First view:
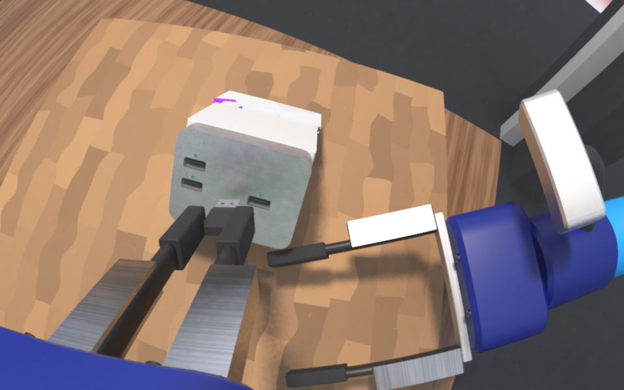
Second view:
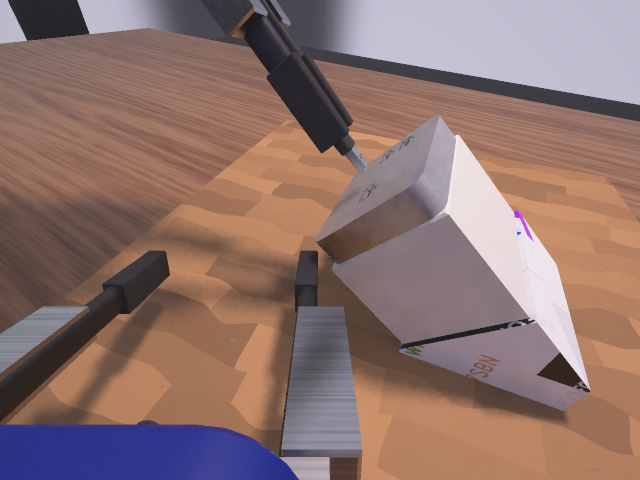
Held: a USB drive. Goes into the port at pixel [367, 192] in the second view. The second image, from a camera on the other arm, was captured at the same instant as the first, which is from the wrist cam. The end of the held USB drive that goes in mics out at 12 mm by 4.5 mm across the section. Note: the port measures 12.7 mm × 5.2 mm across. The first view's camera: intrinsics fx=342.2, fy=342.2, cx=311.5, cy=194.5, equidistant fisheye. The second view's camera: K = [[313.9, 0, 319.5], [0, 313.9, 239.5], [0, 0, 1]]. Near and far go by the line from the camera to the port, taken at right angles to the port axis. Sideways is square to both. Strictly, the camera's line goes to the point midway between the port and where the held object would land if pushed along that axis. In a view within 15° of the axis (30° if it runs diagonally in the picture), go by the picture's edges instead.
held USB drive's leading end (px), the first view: (230, 202)
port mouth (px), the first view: (258, 202)
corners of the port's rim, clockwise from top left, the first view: (249, 196), (270, 201), (268, 209), (247, 203)
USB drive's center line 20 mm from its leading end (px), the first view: (221, 219)
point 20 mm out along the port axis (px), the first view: (252, 219)
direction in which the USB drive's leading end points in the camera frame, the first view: [0.03, -0.42, 0.91]
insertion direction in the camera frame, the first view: [0.03, -0.42, 0.91]
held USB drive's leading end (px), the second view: (364, 167)
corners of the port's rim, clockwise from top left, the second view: (366, 188), (374, 183), (367, 196), (359, 202)
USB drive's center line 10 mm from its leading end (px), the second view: (351, 152)
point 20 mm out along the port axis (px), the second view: (339, 160)
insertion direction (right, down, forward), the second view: [0.67, 0.70, 0.25]
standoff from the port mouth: 7.5 mm
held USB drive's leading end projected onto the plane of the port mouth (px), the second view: (373, 178)
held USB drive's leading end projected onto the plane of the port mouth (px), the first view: (233, 197)

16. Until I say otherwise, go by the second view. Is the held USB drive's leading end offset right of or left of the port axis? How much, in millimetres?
6.6 mm right

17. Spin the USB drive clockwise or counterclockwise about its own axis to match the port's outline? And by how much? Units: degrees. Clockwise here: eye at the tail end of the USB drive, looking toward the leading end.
16° clockwise

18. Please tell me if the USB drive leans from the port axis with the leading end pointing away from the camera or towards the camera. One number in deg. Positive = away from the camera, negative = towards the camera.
0

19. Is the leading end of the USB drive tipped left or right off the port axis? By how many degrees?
0°

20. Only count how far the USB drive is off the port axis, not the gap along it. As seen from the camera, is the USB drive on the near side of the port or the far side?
far
